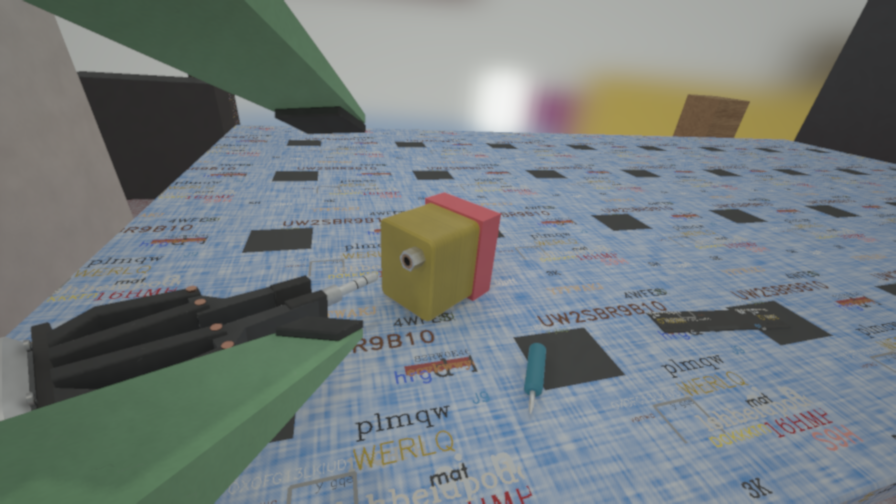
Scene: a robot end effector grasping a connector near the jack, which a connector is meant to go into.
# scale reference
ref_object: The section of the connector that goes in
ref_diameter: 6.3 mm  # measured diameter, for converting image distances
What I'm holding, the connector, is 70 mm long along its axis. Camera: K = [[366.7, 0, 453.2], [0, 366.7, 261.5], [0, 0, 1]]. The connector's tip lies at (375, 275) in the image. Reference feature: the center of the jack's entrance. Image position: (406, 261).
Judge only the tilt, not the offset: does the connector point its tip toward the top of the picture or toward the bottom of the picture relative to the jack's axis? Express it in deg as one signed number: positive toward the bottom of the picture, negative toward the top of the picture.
1

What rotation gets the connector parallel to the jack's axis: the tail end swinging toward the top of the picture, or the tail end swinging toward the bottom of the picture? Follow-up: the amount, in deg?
1° down

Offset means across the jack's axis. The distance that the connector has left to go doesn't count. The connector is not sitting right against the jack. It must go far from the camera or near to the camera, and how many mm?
Near to the camera, by 17.8 mm.

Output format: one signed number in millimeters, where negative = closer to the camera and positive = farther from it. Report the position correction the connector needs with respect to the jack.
-17.8

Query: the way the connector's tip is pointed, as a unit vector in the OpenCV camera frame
[0.66, -0.33, 0.68]

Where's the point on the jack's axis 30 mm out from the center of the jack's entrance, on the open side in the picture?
(371, 277)

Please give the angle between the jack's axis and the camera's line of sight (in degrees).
54

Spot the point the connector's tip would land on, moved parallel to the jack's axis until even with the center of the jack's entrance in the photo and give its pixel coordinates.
(393, 267)

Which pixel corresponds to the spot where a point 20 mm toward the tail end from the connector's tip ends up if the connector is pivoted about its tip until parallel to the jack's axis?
(351, 287)
